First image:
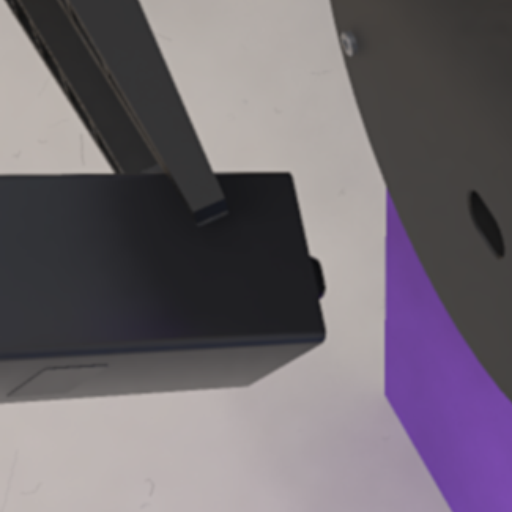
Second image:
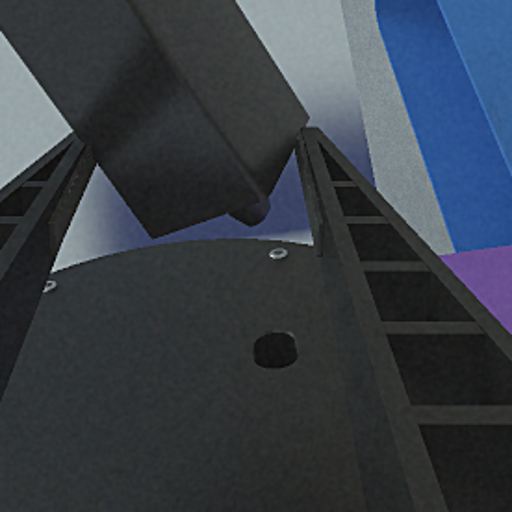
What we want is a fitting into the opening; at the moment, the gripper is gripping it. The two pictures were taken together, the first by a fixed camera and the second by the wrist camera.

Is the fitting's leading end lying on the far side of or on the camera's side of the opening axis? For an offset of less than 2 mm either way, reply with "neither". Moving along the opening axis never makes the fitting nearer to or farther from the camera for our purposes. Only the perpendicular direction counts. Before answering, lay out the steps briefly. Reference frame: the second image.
The second image: leading end at [259, 215], opening at [275, 348]
The first image: leading end at [317, 278], opening at [485, 224]
Let g be the gap along the axis, d the offset away from the second image's camera, and s the offset to the right in the second image
s ≈ 0.4 mm
In the second image it looks 22.4 mm out along the axis: 0.83 g + 0.55 d = 22.4
In the first image it looks -0.7 mm across the axis (down is positive): 0.82 d + 0.58 s = -0.7
Solving: g = 27.7 mm, d = -1.1 mm
=> neither

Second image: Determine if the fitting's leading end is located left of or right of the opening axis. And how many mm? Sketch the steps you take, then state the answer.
Leading end at [259, 215], opening at [275, 348]
Gap along the axis ≈ 27.7 mm
Pushed straight in, it lands at [277, 351]
Its miss has a component of 2.0 px right
Scale that way ≈ 5.39 px/mm
Offset = 2.0 / 5.39 = 0.4 mm
=> 0.4 mm right

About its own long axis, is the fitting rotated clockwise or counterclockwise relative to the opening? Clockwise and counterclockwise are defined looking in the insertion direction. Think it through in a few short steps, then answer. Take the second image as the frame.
Across its leading end, its midline runs from [250, 218] to [268, 212]
Matched to the opening, that would run from [250, 220] to [268, 209]
So it's rolled about 26° clockwise
=> Clockwise

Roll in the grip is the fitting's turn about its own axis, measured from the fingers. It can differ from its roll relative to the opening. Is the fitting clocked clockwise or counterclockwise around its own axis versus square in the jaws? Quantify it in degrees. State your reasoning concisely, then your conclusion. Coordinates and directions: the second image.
Across its leading end, its midline runs from [250, 218] to [268, 212]
Square in the fingers, that would run from [250, 220] to [268, 210]
So it's rolled about 23° clockwise
=> 23° clockwise

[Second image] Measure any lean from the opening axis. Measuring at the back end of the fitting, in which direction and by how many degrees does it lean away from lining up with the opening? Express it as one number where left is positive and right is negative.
+25°

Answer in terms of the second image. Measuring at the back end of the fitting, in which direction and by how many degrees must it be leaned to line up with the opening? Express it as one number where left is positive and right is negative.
-25°

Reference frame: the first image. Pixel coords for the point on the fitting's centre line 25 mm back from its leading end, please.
[172, 284]

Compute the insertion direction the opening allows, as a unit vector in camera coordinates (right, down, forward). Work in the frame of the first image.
[0.93, -0.31, 0.20]

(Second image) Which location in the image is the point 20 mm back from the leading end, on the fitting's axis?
[198, 125]

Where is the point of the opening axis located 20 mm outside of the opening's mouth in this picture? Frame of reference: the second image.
[262, 251]

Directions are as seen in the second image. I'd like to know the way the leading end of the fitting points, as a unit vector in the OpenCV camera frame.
[0.53, 0.81, 0.24]

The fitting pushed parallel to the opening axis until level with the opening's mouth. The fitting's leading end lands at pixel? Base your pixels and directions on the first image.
[482, 220]
